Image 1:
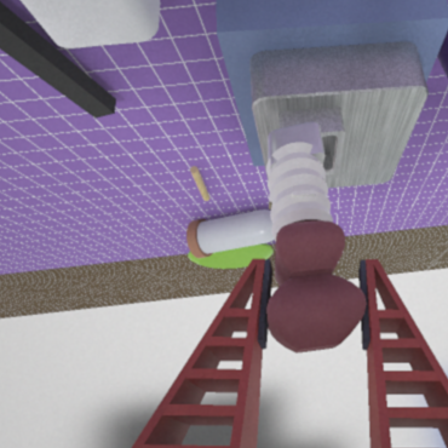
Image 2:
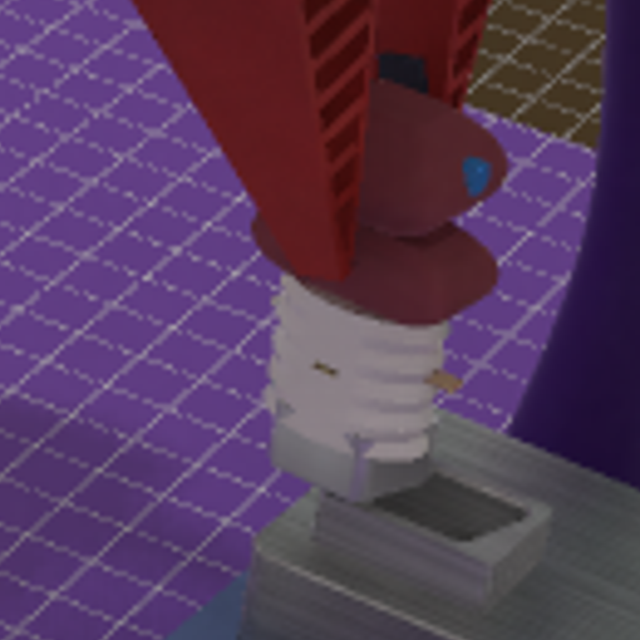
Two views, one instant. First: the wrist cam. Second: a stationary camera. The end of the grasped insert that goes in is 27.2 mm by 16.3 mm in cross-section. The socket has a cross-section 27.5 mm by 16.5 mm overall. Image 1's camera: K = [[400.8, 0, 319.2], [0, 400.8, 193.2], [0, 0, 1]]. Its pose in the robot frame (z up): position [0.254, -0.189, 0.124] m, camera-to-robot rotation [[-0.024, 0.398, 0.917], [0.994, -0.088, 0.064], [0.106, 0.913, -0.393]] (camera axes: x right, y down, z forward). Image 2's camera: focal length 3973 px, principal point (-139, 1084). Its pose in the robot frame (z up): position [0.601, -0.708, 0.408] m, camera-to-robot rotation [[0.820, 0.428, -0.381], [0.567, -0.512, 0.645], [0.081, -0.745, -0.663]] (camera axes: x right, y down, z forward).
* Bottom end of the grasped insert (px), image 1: (292, 144)
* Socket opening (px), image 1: (312, 156)
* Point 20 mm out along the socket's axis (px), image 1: (318, 205)
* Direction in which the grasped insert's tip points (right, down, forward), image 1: [-0.13, -0.90, 0.42]
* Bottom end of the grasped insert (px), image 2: (337, 466)
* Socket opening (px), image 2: (436, 499)
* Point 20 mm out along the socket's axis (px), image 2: (458, 395)
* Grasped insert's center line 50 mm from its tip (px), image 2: (384, 190)
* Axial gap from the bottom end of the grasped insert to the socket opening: 3 mm
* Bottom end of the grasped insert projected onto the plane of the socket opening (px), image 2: (334, 483)
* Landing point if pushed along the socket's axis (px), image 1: (291, 136)
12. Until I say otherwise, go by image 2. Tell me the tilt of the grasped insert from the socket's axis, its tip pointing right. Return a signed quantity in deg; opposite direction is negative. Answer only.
1
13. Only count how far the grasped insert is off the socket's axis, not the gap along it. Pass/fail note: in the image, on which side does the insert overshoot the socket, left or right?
Left
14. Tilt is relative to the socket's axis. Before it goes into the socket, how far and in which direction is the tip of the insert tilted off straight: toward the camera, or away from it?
2° toward the camera
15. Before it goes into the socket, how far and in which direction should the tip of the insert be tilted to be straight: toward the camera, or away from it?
2° away from the camera
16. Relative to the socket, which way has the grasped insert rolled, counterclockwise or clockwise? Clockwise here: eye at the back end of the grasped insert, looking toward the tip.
Clockwise
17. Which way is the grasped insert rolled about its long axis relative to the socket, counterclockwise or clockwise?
Clockwise
